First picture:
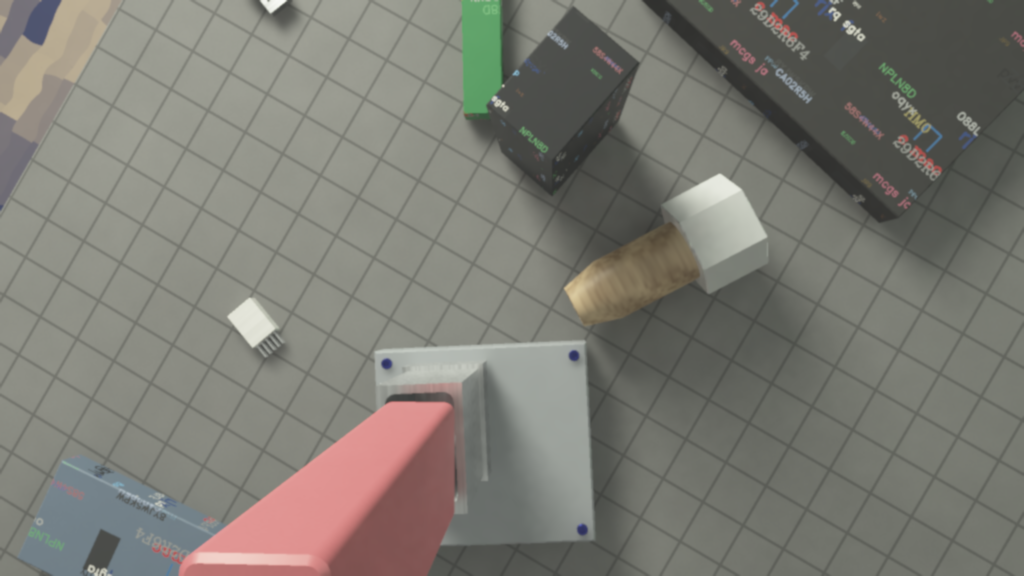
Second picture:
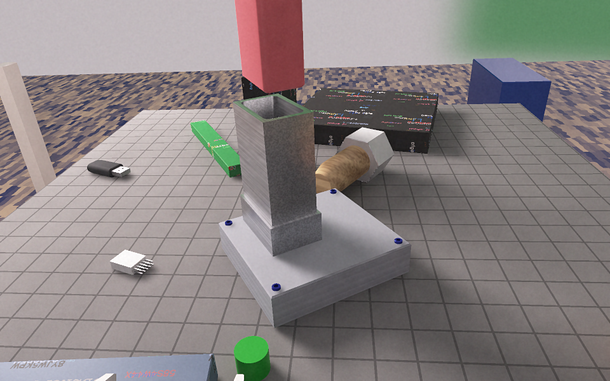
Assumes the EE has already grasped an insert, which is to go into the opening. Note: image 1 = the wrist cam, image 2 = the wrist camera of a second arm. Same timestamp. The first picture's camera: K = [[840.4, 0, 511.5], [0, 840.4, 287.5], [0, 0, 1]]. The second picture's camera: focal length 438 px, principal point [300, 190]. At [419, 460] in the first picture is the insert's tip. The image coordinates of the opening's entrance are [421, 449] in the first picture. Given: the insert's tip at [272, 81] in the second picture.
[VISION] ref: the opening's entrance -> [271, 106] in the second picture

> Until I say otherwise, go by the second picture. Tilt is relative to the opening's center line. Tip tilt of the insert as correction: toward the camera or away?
As correction, the tip should be tilted 3° toward the camera.
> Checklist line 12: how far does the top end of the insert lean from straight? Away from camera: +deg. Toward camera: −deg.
-3°
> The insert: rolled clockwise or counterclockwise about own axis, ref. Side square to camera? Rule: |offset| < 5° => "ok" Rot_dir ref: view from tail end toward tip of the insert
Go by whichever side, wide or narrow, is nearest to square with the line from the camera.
counterclockwise
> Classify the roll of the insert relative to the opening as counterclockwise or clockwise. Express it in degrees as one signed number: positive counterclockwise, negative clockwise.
-3
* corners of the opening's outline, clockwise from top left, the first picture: [384, 394], [453, 391], [458, 505], [389, 507]
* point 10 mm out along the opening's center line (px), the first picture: [416, 454]
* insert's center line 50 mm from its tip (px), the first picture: [386, 503]
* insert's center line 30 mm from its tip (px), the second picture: [268, 23]
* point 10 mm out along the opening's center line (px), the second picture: [269, 88]
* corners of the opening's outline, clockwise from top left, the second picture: [239, 102], [275, 95], [305, 111], [265, 119]
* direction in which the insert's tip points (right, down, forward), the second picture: [0.04, 0.86, 0.51]
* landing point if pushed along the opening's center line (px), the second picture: [274, 106]
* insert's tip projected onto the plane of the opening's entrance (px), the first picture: [425, 452]
